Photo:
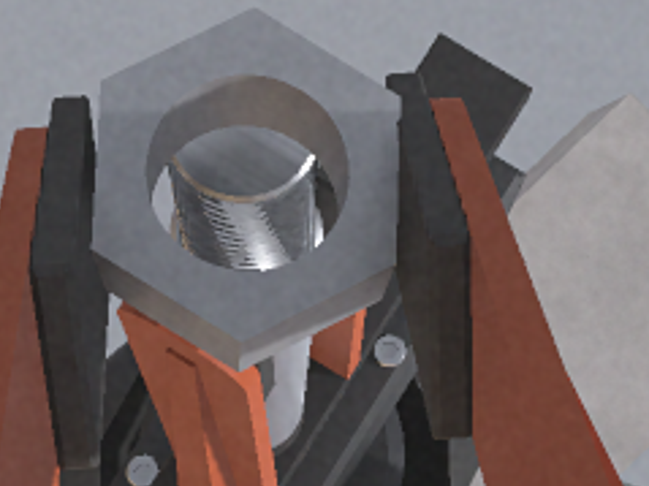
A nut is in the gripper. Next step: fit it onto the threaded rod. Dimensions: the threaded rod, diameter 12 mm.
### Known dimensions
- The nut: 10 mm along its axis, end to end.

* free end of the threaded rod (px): [242, 125]
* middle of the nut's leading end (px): [244, 215]
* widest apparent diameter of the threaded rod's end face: 157 px
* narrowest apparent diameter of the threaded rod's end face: 149 px
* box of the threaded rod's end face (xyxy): [164, 50, 320, 200]
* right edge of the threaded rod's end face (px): [320, 123]

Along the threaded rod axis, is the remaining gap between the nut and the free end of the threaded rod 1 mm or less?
no
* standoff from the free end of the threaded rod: 0.67 cm
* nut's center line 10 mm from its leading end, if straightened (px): [243, 172]
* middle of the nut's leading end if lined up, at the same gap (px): [241, 94]

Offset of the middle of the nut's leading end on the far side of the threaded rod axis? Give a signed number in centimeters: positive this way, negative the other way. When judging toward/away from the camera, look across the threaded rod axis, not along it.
-0.87

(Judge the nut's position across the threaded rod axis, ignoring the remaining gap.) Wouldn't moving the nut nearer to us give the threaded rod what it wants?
No
